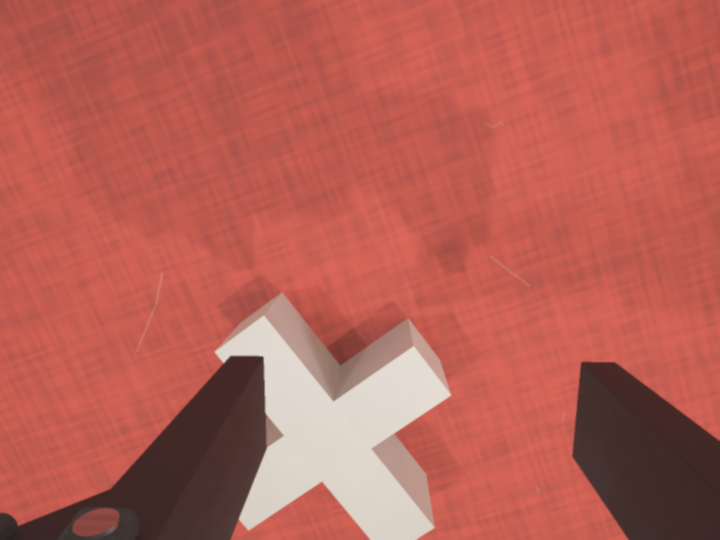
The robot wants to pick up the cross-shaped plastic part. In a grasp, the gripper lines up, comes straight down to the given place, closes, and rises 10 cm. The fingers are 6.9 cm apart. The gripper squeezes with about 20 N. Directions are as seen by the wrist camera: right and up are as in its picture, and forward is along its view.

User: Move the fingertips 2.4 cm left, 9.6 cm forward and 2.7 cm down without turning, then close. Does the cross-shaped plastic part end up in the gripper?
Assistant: Yes

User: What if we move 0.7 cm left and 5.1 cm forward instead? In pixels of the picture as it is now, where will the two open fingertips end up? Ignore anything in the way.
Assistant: [271, 363] and [486, 367]

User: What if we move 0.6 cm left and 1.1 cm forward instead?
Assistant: [247, 392] and [530, 398]
